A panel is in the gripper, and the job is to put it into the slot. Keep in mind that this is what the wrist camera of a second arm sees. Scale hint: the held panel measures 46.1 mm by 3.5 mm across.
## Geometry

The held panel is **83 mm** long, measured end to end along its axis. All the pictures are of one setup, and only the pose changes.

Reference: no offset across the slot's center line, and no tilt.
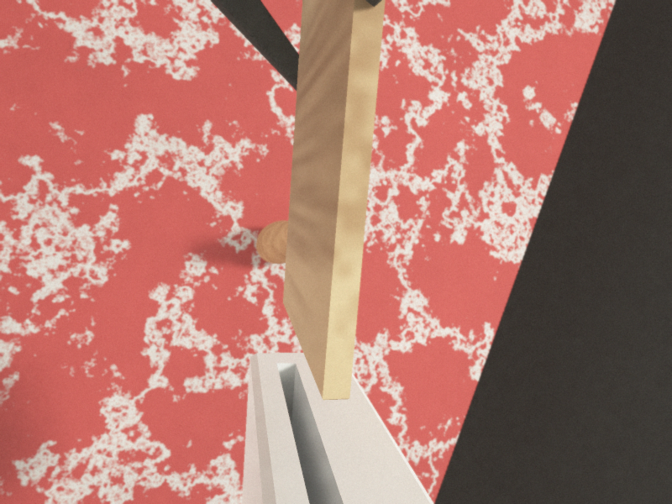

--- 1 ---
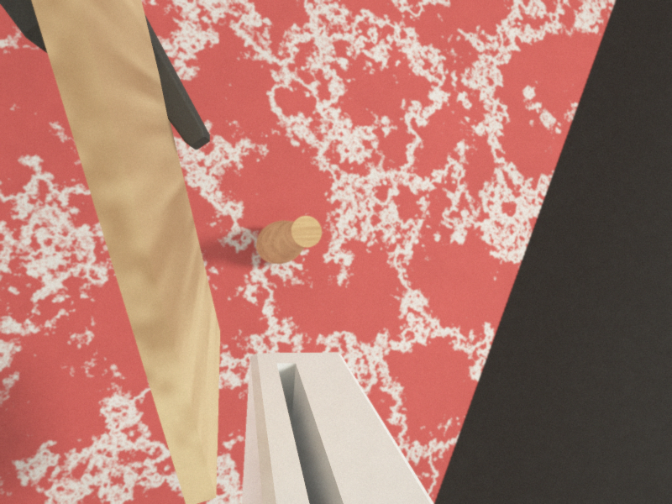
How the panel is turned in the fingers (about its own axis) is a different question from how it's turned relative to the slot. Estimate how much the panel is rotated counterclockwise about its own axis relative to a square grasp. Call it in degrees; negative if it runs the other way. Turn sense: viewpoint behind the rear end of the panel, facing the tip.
+14.3
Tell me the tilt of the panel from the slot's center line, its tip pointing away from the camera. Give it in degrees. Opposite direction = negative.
+8.2

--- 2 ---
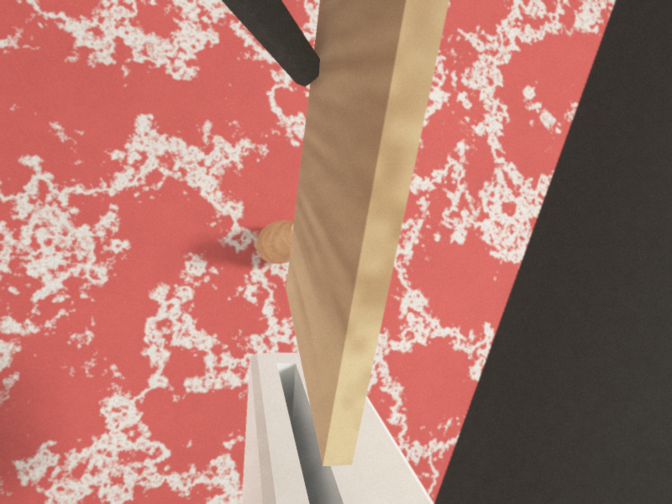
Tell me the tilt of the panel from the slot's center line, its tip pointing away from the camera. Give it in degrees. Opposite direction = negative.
+12.7

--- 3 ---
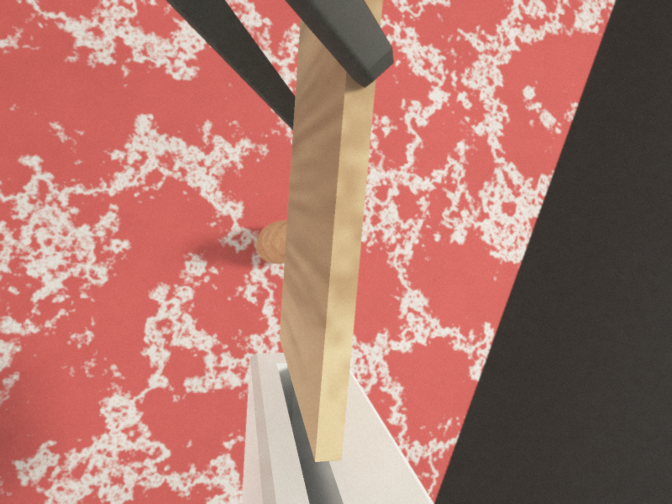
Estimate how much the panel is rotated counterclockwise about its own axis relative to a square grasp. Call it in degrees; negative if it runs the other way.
0.0
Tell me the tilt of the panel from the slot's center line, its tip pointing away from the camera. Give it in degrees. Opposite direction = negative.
0.0

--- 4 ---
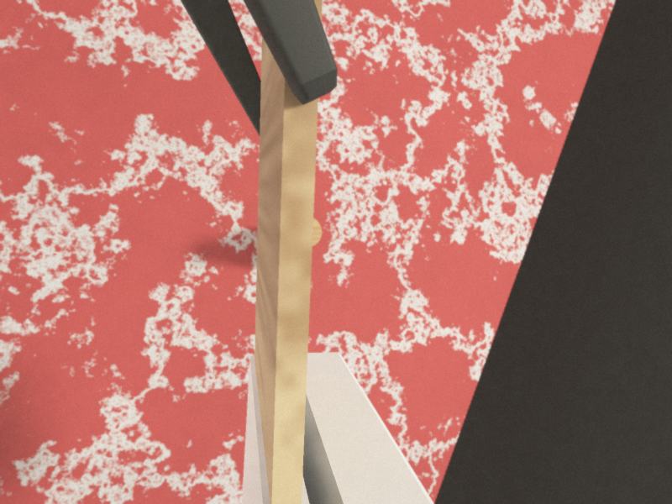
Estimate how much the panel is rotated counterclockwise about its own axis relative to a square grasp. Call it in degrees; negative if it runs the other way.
0.0
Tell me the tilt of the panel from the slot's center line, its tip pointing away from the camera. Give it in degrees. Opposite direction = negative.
+0.3
